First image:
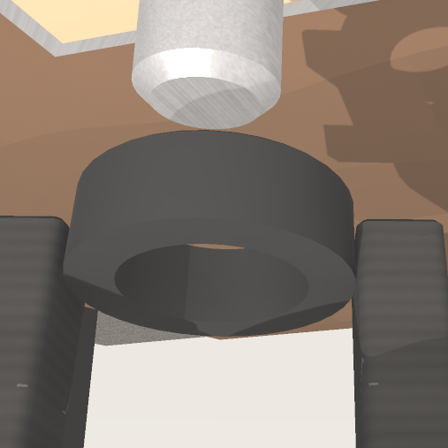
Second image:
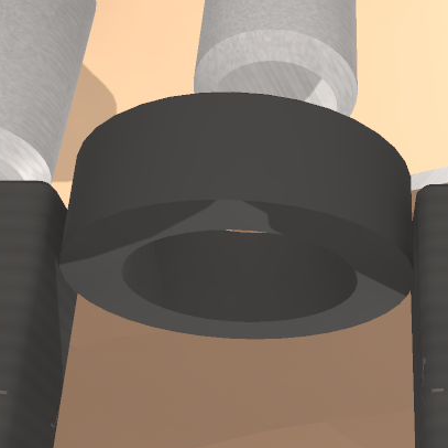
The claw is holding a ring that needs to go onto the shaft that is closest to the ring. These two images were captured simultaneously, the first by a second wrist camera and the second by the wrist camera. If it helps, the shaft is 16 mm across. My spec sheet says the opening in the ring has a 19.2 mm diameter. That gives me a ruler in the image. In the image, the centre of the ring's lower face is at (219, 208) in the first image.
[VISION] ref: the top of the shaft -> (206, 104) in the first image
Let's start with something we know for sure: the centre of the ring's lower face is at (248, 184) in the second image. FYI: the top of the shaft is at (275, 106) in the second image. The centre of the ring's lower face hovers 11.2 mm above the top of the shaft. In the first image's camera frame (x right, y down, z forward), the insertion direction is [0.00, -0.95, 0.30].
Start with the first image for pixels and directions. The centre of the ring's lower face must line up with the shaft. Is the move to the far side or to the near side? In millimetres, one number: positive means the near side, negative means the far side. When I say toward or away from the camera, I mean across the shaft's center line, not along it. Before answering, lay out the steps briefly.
The first image: leading end at (219, 208), shaft at (206, 104)
The second image: leading end at (248, 184), shaft at (275, 106)
Let g be the gap along the axis, d the offset away from the first image's camera, and s the offset to the right in the first image
s ≈ 2.0 mm
In the first image it looks 10.7 mm out along the axis: 0.89 g + 0.46 d - 0.01 s = 10.7
In the second image it looks 6.9 mm out along the axis: 0.72 g - 0.7 d - 0.03 s = 6.9
Solving: g = 11.2 mm, d = 1.6 mm
So: +1.6

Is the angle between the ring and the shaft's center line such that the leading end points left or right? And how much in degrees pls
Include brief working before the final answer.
Leading end at (219, 208)
10 mm back along its center line: (213, 295)
If it were straight, that would be at (213, 301)
The difference has a component of 1.3 px left
At about 10.09 px/mm, that's 1.3 / 10.09 = 0.1 mm
Its tail end leans asin(0.1 / 10) = 1° that way, so its leading end points right
So: Right, 1°

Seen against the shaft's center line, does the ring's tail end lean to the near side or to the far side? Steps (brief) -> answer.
Leading end at (219, 208)
10 mm back along its center line: (213, 295)
If it were straight, that would be at (213, 301)
The difference has a component of 3.8 px to the near side
At about 2.14 px/mm, that's 3.8 / 2.14 = 1.8 mm
Its tail end leans asin(1.8 / 10) = 10° that way, so its leading end points to the far side
So: Near side
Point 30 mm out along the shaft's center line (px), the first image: (188, 386)
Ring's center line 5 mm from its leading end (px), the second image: (244, 236)
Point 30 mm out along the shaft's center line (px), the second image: (258, 390)
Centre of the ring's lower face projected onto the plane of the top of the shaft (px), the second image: (255, 93)
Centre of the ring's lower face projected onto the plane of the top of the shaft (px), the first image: (224, 113)

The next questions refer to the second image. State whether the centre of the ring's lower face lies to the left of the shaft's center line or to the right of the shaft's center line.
Left

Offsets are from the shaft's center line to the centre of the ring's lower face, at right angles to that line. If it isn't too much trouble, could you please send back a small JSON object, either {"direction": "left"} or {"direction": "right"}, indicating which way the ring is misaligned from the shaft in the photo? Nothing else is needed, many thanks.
{"direction": "left"}
